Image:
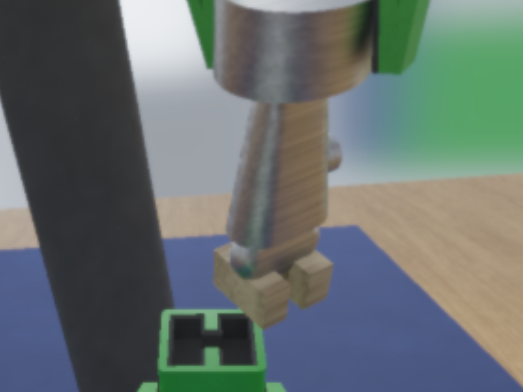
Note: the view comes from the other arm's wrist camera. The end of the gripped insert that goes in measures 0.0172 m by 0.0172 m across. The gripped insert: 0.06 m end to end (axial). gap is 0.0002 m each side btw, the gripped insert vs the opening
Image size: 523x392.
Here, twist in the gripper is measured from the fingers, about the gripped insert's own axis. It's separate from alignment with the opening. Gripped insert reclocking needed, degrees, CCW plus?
+26°
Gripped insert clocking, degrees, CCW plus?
-26°
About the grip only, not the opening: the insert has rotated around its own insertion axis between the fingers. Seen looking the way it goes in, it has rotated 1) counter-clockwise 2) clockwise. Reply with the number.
2
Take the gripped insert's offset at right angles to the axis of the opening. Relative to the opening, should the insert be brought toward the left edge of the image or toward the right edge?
It should be brought toward the left edge.
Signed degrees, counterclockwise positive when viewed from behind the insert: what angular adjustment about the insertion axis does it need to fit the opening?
-35
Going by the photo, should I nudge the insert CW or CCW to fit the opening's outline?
Nudge it 35° CW.
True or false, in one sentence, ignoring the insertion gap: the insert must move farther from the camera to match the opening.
False, it must not move farther from the camera.
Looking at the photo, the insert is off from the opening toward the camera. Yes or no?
No
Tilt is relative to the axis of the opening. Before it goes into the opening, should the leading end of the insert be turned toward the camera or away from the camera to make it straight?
toward
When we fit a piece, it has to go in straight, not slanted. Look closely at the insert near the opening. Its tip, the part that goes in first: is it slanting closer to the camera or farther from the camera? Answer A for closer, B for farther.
B
